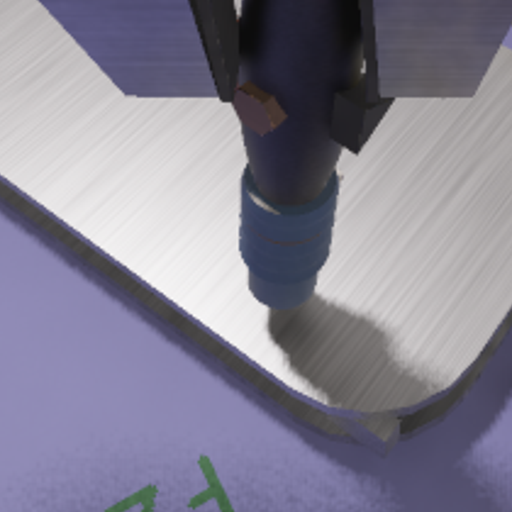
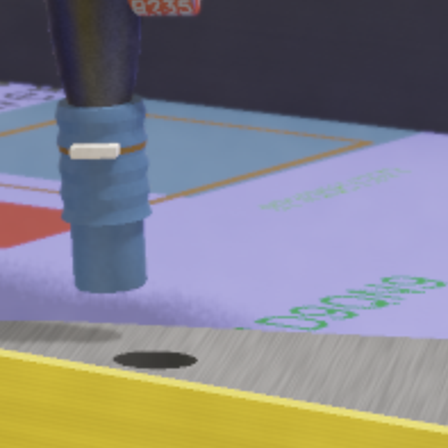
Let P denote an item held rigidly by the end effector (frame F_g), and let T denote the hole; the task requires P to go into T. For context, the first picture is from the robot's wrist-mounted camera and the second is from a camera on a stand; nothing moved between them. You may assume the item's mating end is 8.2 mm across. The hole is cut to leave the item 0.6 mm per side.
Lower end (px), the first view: [282, 278]
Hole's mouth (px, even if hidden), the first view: [296, 215]
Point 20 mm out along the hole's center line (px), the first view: [289, 122]
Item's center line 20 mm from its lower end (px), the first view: [290, 183]
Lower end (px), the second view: [110, 284]
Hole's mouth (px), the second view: [155, 359]
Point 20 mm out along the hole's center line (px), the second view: [159, 183]
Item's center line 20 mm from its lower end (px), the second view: [100, 112]
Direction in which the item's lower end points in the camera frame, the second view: [0.02, 0.98, 0.22]
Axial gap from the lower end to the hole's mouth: 6.1 mm
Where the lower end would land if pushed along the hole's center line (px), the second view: [109, 337]
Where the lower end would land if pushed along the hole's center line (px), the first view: [284, 303]
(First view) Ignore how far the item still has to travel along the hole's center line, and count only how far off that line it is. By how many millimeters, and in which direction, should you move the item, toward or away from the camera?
12.3 mm away from the camera
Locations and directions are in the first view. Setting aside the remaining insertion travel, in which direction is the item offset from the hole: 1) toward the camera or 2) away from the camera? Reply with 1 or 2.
1
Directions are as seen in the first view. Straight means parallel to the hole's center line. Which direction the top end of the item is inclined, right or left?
It is inclined to the right.
